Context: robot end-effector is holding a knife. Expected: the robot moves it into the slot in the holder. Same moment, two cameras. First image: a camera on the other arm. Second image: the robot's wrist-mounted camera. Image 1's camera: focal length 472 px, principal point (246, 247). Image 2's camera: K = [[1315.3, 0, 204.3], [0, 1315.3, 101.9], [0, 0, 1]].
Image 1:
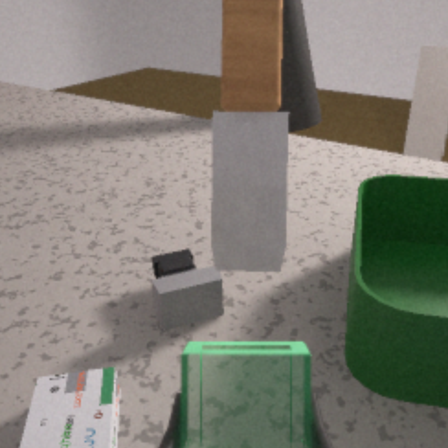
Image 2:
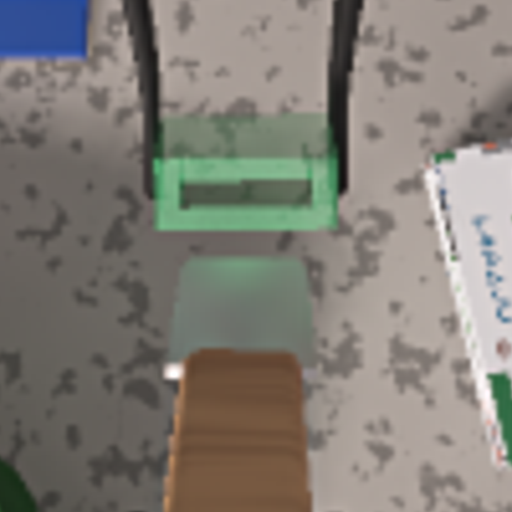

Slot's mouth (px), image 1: (246, 347)
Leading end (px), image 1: (248, 271)
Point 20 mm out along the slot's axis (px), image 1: (246, 282)
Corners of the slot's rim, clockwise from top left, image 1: (201, 345), (290, 345), (291, 349), (200, 349)
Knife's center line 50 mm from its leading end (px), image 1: (250, 111)
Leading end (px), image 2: (244, 260)
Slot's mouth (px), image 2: (246, 194)
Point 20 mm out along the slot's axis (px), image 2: (247, 227)
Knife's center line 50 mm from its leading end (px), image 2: (241, 373)
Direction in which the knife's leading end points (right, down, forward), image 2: [0.04, -0.23, 0.97]
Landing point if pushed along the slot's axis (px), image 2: (243, 219)
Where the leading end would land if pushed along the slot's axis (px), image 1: (248, 343)

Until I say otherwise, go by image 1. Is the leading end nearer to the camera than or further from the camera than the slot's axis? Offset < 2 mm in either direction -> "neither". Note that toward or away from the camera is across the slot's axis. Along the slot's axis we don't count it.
Further

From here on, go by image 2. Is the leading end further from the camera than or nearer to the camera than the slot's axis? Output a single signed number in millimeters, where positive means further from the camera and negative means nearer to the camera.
5.6
